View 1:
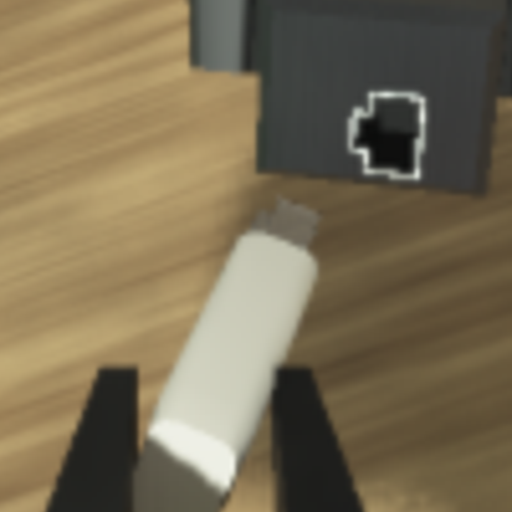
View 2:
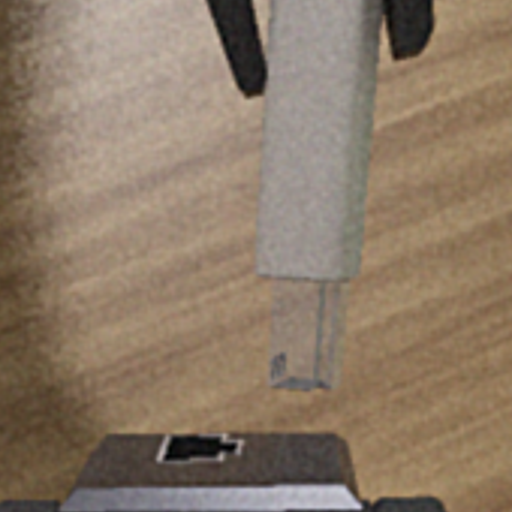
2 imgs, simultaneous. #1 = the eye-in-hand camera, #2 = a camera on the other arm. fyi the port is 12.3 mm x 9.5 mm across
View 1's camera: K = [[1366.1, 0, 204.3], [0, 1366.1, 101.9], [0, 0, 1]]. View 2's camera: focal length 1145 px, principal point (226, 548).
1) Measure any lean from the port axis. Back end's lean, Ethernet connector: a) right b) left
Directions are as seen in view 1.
b
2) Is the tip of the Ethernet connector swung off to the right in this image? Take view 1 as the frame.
Yes.
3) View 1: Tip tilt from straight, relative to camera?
3.7° toward the camera.
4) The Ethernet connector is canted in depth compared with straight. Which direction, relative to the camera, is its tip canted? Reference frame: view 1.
Toward the camera
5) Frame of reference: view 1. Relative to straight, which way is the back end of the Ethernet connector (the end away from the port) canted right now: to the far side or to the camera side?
Far side
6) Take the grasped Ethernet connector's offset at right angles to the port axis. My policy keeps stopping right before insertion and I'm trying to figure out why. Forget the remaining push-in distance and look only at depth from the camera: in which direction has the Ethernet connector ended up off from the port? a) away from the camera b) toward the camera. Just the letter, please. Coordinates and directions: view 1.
a
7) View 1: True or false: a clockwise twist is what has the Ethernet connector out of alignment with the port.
True
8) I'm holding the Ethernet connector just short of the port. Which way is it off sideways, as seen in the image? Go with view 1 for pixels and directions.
Left.
